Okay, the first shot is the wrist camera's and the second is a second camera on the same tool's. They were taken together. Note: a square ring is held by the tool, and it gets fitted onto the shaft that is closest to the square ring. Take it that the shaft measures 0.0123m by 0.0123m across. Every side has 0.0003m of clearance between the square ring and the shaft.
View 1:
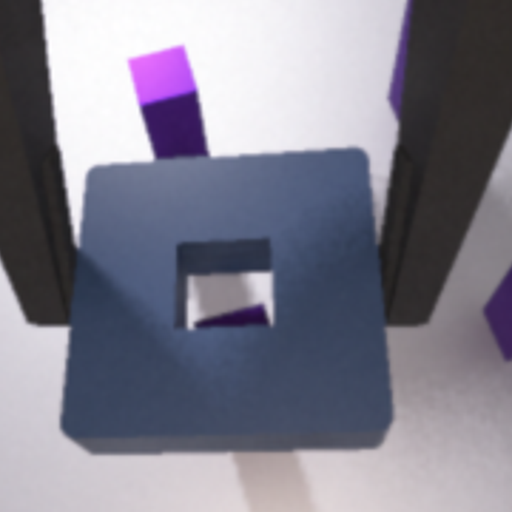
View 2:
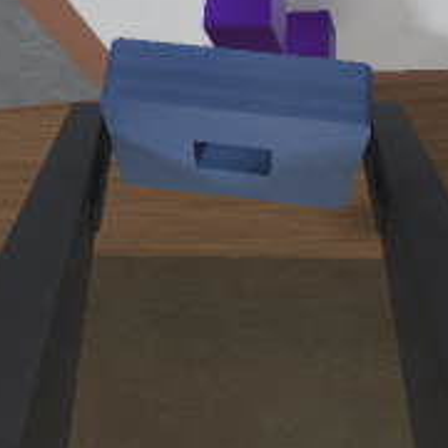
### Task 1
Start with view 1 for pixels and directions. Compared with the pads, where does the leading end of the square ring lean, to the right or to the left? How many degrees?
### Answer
right, 6°

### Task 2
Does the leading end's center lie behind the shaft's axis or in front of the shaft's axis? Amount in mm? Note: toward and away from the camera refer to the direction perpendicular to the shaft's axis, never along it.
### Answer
behind, 0.7 mm

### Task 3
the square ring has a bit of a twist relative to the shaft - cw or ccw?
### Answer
cw

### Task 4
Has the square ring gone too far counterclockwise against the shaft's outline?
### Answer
No

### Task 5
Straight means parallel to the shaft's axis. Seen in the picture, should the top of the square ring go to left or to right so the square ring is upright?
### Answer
right

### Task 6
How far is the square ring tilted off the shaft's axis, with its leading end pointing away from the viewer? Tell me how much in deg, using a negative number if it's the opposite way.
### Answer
-1
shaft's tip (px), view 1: x=237, y=345
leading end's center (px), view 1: x=231, y=313
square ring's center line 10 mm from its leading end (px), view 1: x=223, y=283
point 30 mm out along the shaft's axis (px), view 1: x=221, y=260
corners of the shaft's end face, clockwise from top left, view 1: x=192, y=321, x=264, y=302, x=285, y=370, x=210, y=390
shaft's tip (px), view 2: x=244, y=41
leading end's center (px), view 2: x=238, y=101
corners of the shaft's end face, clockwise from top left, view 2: x=202, y=27, x=270, y=24, x=284, y=54, x=220, y=57
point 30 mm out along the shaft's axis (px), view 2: x=232, y=208
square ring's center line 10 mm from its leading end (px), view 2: x=233, y=157
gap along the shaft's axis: 11.8 mm
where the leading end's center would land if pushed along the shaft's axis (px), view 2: x=243, y=39
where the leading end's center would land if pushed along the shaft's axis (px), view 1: x=236, y=341
